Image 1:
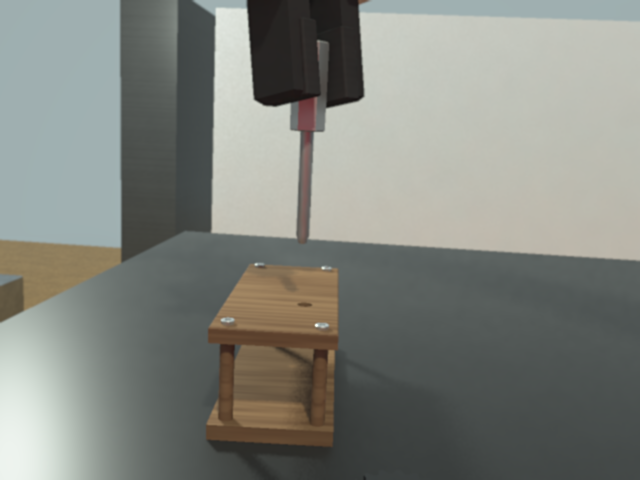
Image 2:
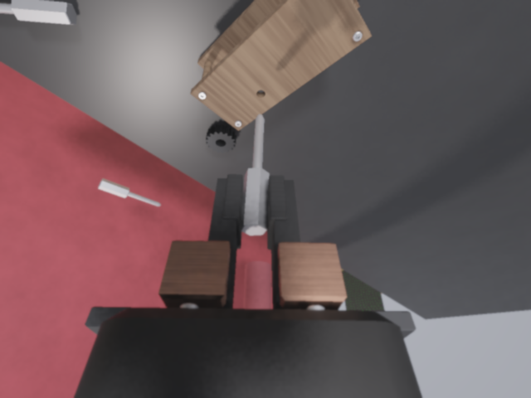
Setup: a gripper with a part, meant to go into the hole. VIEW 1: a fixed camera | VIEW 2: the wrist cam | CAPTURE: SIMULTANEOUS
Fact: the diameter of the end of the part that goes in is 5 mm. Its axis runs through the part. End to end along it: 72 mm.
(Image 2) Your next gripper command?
Move the part 2.3 mm away from the camera. Then guide it straight in.
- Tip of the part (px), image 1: x=302, y=243
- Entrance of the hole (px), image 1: x=304, y=304
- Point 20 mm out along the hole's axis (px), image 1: x=307, y=252
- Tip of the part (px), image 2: x=260, y=116
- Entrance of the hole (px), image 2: x=260, y=93
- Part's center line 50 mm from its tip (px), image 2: x=256, y=189
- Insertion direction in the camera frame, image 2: [0.01, -0.84, 0.55]
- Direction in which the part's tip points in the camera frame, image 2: [0.04, -0.85, 0.53]
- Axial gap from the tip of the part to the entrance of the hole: 23.1 mm
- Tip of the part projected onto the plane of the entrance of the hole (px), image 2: x=260, y=90
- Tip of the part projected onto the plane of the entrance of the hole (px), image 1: x=299, y=303
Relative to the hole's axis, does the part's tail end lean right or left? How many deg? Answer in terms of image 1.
0°
